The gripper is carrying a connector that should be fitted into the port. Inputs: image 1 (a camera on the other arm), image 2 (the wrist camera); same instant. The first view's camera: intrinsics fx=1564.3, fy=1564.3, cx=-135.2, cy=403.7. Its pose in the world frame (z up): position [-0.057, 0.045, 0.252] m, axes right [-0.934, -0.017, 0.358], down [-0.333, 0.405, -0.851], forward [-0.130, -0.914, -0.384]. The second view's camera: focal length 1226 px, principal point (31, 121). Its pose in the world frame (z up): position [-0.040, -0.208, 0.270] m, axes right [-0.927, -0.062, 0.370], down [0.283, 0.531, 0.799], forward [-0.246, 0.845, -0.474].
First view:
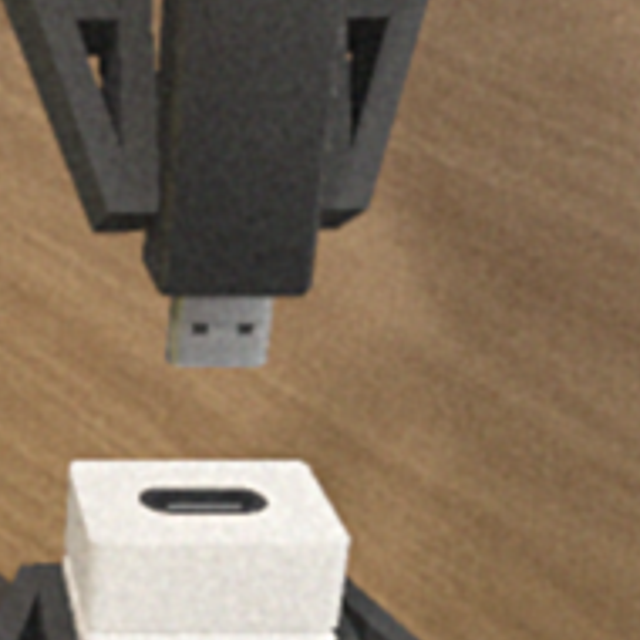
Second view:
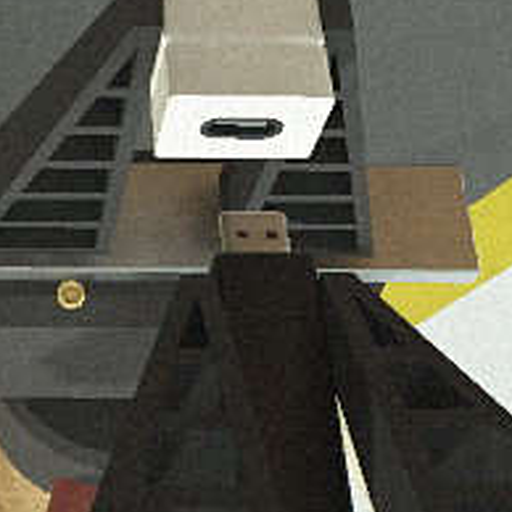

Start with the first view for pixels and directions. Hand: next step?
It's lined up and straight, so slide it straight in.
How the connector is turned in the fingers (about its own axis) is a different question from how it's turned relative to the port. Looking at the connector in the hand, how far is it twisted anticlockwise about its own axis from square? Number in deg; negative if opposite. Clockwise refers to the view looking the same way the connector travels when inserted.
-2
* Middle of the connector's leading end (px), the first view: (215, 361)
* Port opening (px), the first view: (203, 500)
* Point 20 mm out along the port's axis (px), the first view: (224, 277)
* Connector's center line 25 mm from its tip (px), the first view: (246, 54)
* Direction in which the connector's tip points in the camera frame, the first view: [0.00, 0.91, 0.40]
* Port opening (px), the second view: (241, 128)
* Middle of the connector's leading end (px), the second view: (251, 215)
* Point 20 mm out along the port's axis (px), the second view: (259, 268)
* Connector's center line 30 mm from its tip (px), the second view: (281, 453)
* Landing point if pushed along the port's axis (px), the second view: (241, 128)
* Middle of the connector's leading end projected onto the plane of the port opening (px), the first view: (201, 500)
